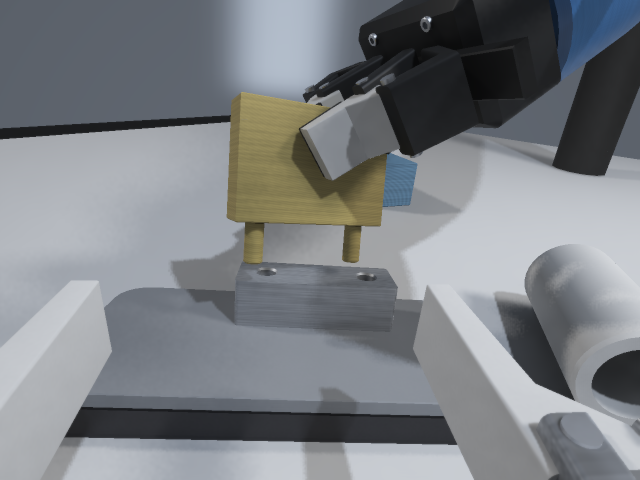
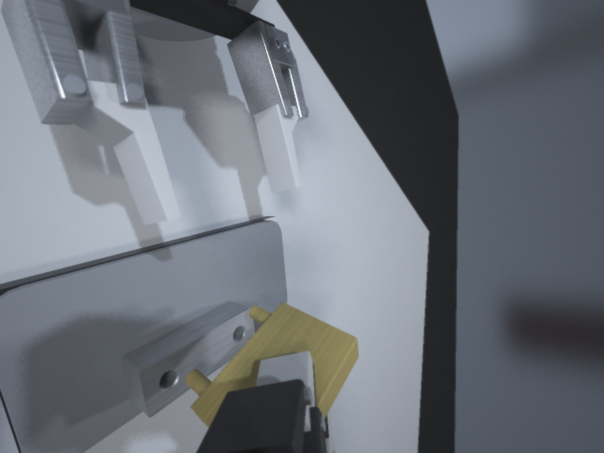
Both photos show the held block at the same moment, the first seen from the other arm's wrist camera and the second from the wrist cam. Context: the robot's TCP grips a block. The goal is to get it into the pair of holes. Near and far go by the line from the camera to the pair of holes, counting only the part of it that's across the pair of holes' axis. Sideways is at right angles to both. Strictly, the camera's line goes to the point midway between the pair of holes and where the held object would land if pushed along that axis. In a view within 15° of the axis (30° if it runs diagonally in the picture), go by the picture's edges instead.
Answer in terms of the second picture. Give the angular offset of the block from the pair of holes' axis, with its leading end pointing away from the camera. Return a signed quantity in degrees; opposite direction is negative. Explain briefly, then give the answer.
Leading end at (225, 340)
50 mm back along its center line: (307, 397)
If it were straight, that would be at (307, 380)
The difference has a component of 7.6 px farther from the camera
At about 1.25 px/mm, that's 7.6 / 1.25 = 6.1 mm
Its tail end leans asin(6.1 / 50) = 7° that way, so its leading end points closer to the camera
Answer: -7
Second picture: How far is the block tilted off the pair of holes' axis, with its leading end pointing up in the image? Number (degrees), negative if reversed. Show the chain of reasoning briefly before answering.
Leading end at (225, 340)
50 mm back along its center line: (307, 397)
If it were straight, that would be at (307, 380)
The difference has a component of 15.3 px down in the image
At about 2.88 px/mm, that's 15.3 / 2.88 = 5.3 mm
Its tail end leans asin(5.3 / 50) = 6° that way, so its leading end points up in the image
Answer: 6
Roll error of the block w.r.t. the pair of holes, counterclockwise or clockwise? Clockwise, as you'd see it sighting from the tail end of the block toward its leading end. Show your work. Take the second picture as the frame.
Across its leading end, its midline runs from (185, 382) to (257, 306)
Matched to the pair of holes, that would run from (180, 369) to (259, 318)
So it's rolled about 21° counterclockwise
Answer: Counterclockwise
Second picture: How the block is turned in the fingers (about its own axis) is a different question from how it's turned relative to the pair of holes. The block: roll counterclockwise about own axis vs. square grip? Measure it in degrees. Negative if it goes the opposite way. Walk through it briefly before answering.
Across its leading end, its midline runs from (185, 382) to (257, 306)
Square in the fingers, that would run from (185, 382) to (257, 306)
So it's rolled about 0°
Answer: 0
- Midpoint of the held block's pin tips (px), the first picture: (304, 262)
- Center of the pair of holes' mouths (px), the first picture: (316, 274)
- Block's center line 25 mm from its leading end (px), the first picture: (308, 197)
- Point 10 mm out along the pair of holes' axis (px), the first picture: (318, 250)
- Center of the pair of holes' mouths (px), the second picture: (208, 354)
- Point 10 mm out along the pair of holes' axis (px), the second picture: (220, 361)
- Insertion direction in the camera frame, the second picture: [-0.79, -0.06, 0.61]
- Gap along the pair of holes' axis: 7.3 mm
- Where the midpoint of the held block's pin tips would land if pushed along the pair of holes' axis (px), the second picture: (215, 336)
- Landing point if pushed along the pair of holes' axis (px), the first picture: (303, 279)
